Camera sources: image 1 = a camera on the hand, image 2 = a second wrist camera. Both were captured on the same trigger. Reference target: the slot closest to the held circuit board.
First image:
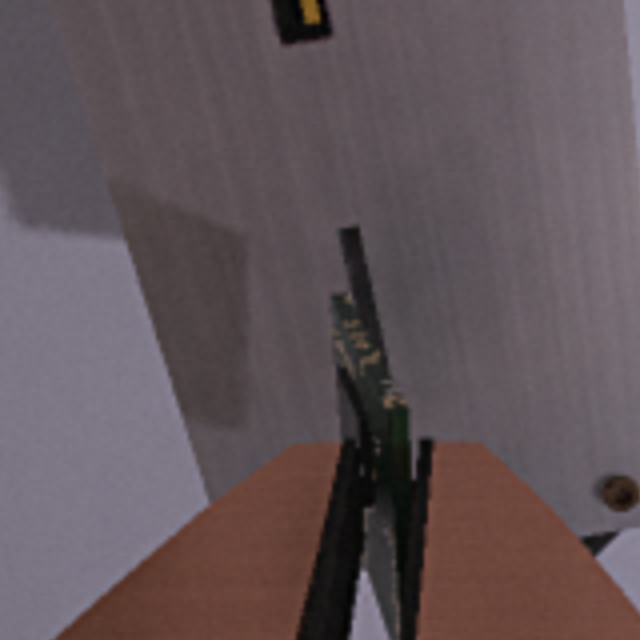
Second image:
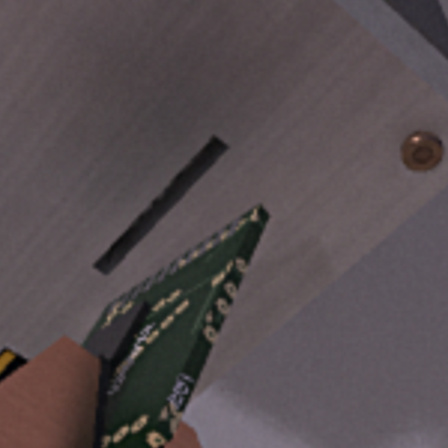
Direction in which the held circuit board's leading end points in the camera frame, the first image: [-0.26, -0.37, 0.89]
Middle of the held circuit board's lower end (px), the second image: (184, 262)
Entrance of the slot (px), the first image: (370, 331)
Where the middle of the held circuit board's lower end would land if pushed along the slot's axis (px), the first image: (350, 358)
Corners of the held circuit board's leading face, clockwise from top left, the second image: (108, 303), (260, 202), (270, 214), (117, 313)
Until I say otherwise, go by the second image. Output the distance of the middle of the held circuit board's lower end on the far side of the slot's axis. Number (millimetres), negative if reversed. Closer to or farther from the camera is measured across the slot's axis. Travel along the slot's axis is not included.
-1
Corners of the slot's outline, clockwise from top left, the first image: (337, 229), (358, 225), (401, 425), (381, 428)
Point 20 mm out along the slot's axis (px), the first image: (364, 418)
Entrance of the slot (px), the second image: (157, 210)
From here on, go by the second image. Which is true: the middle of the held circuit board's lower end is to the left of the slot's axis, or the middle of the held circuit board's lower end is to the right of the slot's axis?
Right
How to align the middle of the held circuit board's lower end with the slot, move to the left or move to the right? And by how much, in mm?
Left, 4 mm
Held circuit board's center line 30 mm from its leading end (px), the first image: (398, 532)
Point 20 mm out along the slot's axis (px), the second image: (137, 319)
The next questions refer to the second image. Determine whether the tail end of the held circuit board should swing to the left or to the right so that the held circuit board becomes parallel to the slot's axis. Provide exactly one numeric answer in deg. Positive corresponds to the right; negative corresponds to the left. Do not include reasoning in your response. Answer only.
13
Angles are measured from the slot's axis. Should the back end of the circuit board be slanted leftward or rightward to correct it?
It should be slanted rightward.
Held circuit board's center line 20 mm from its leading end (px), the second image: (119, 378)
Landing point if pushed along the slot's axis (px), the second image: (190, 208)
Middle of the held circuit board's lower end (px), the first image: (345, 403)
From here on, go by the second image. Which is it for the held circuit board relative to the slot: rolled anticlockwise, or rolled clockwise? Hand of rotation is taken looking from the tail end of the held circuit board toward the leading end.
Clockwise
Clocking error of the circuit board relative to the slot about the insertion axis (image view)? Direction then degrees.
CW 8 deg
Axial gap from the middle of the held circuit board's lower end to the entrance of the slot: 11 mm
